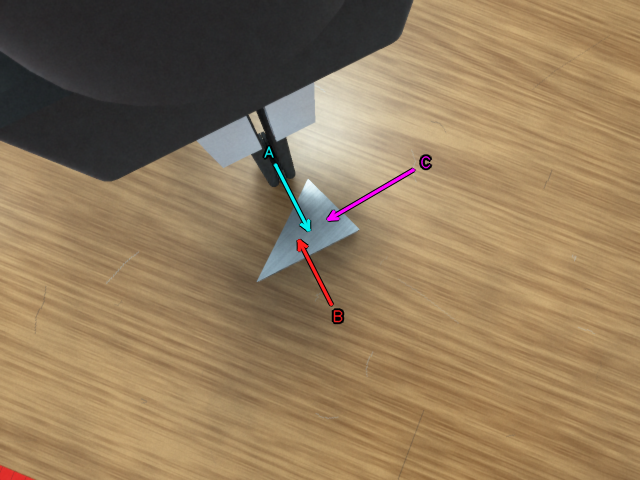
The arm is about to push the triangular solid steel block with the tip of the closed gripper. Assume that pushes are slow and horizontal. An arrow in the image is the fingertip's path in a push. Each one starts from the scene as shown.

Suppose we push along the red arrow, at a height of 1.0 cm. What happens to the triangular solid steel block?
It slides, and turns clockwise by about 15° (seen from above).

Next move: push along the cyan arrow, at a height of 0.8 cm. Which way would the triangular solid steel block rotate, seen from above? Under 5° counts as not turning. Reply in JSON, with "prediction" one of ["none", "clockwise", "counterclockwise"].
{"prediction": "clockwise"}
